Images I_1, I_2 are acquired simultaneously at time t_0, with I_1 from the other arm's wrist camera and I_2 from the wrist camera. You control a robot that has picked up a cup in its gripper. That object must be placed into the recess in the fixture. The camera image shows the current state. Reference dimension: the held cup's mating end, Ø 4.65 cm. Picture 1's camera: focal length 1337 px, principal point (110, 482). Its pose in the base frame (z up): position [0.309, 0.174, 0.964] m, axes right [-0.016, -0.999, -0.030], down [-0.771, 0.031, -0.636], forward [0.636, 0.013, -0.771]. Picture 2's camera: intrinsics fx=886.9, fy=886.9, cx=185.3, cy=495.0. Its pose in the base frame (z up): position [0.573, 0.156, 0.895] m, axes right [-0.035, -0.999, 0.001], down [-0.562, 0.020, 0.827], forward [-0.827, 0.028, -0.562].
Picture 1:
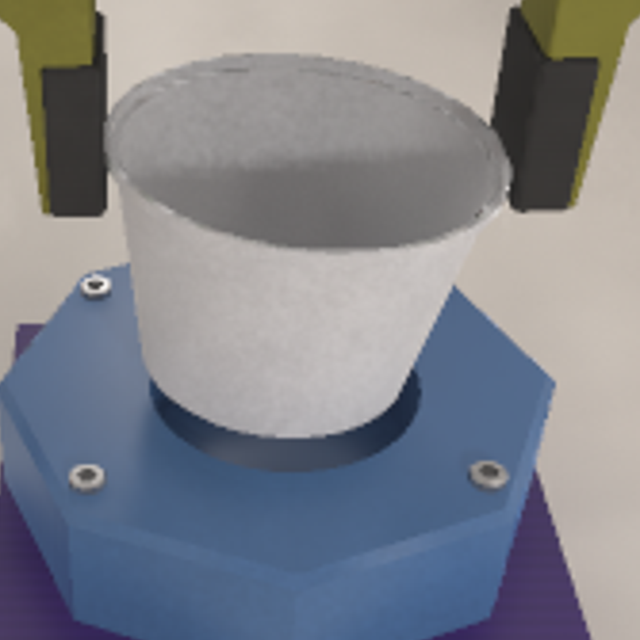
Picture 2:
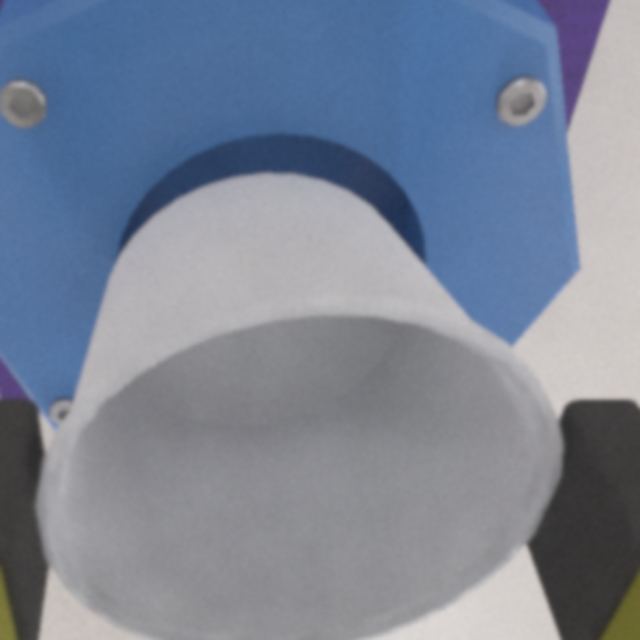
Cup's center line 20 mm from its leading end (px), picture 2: (274, 404)
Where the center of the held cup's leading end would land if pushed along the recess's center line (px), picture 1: (271, 384)
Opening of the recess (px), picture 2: (268, 283)
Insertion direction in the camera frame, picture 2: [0.00, -0.74, 0.67]
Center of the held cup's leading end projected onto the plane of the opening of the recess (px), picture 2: (253, 287)
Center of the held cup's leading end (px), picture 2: (256, 316)
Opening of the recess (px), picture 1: (283, 382)
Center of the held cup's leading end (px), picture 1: (273, 351)
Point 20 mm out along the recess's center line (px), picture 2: (277, 365)

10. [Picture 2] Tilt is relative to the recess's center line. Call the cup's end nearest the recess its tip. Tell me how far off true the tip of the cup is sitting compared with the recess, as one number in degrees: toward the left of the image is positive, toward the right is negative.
4°

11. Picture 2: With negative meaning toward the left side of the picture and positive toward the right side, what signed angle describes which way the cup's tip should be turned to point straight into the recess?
+4°

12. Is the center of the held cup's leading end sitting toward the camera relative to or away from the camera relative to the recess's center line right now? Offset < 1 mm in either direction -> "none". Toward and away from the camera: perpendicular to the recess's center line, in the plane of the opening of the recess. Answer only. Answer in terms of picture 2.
none

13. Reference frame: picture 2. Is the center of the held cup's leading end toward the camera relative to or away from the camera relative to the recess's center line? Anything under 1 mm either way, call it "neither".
neither
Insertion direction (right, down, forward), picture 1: [0.03, 0.73, 0.68]
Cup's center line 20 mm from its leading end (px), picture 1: (288, 256)
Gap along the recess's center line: 7 mm

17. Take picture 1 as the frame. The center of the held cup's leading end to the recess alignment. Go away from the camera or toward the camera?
Away

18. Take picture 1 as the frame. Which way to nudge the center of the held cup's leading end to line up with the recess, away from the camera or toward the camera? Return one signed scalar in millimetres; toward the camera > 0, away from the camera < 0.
-1
